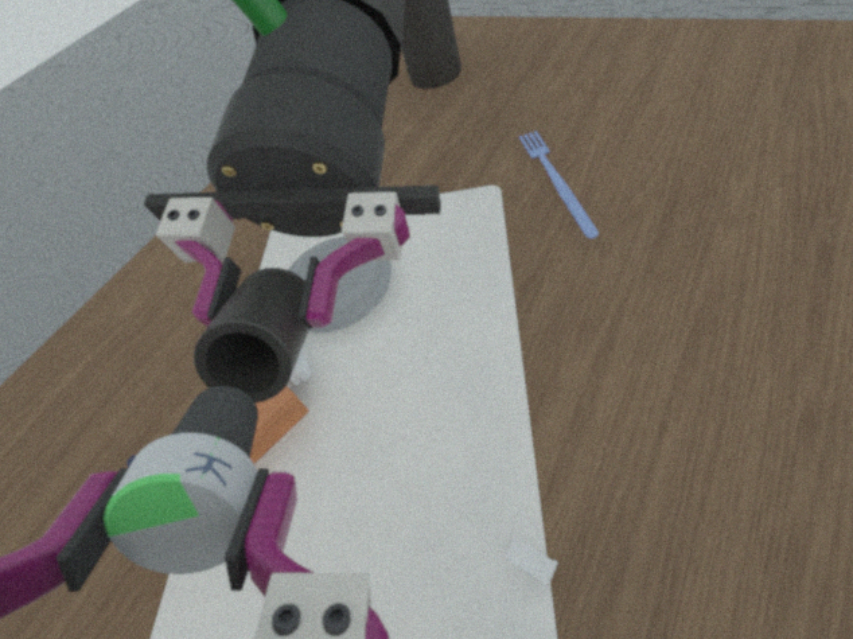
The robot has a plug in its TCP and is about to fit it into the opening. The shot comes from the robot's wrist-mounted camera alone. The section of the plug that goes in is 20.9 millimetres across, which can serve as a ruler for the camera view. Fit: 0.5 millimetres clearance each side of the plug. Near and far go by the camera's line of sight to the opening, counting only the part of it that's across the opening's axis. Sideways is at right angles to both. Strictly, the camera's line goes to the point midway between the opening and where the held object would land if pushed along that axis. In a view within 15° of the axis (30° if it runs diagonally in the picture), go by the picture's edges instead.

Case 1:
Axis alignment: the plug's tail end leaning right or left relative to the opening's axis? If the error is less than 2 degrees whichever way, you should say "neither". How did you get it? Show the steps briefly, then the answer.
Tip at x=225, y=413
30 mm back along its center line: x=187, y=502
If it were straight, that would be at x=177, y=502
The difference has a component of 9.1 px right
At about 4.59 px/mm, that's 9.1 / 4.59 = 2.0 mm
Its tail end leans asin(2.0 / 30) = 4° that way, so its tip points left
Answer: Right

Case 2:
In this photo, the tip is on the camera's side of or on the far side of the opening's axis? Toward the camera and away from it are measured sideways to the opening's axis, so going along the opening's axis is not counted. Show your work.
Tip at x=225, y=413, opening at x=242, y=364
Gap along the axis ≈ 12.6 mm
Pushed straight in, it lands at x=239, y=385
Its miss has a component of 20.4 px away from the camera
Scale that way ≈ 2.77 px/mm
Offset = 20.4 / 2.77 = 7.4 mm
Answer: Far side
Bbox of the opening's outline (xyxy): [205, 332, 279, 394]
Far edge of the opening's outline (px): x=228, y=390
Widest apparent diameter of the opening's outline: 76 px
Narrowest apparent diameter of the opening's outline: 61 px
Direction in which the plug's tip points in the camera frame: [-0.08, -0.38, 0.92]
